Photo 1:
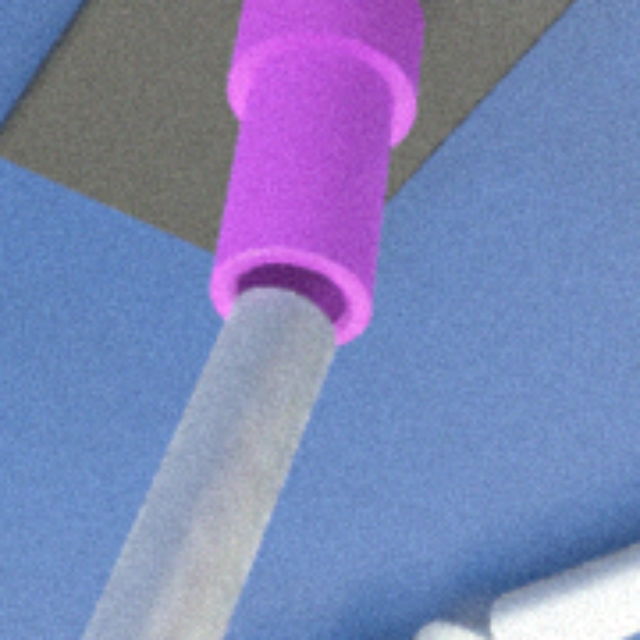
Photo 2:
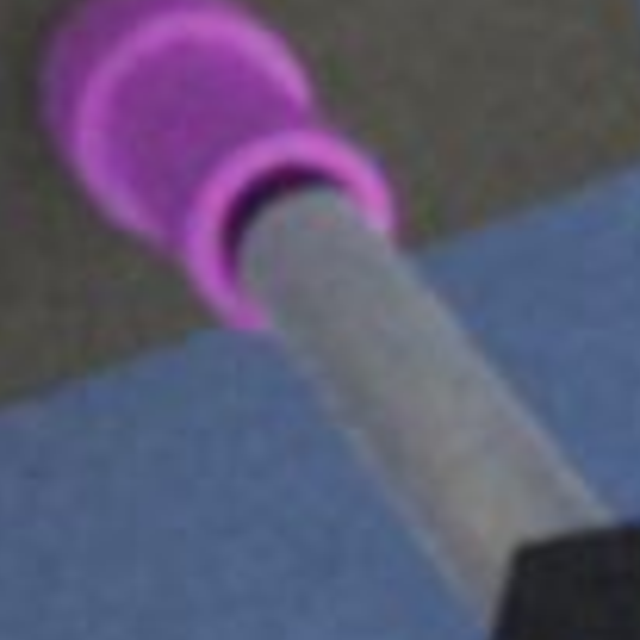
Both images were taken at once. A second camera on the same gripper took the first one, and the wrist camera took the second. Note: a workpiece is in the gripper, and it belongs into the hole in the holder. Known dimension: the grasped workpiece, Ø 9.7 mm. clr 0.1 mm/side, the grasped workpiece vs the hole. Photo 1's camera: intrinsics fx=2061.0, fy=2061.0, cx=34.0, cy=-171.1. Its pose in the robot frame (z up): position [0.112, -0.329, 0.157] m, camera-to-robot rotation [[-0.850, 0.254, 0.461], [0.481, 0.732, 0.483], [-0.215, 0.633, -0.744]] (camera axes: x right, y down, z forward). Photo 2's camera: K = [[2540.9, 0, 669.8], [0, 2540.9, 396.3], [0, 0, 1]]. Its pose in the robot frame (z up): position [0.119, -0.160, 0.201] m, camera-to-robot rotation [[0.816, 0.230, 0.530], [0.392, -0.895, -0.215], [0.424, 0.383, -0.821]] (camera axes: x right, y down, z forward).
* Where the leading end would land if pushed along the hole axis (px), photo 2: [293, 236]
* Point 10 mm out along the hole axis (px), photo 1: [275, 396]
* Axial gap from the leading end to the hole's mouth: 0.0018 m
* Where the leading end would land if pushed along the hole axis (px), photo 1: [289, 303]
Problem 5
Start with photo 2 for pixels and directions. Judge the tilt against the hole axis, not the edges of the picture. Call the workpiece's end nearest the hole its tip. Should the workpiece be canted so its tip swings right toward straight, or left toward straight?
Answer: Right
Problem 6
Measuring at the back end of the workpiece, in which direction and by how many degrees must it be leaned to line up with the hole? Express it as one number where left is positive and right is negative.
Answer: +3°
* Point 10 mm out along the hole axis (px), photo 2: [339, 286]
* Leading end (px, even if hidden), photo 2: [301, 245]
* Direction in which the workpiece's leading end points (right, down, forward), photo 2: [-0.47, -0.53, 0.70]
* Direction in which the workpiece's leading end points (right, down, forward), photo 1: [0.40, -0.55, 0.74]
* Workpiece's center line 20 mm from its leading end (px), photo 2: [418, 401]
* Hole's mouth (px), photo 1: [289, 303]
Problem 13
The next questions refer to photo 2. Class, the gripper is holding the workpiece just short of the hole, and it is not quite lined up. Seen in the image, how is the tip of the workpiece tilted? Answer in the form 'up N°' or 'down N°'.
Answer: up 11°
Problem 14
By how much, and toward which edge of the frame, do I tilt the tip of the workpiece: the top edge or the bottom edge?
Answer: 11° toward the bottom edge
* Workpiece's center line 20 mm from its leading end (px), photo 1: [212, 496]
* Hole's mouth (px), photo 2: [293, 236]
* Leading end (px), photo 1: [287, 319]
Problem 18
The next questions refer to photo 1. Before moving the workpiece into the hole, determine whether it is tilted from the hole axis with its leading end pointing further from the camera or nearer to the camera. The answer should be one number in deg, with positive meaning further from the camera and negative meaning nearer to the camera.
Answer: 3
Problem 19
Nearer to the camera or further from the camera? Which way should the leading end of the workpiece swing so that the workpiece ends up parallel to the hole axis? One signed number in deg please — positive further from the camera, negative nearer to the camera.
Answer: -3
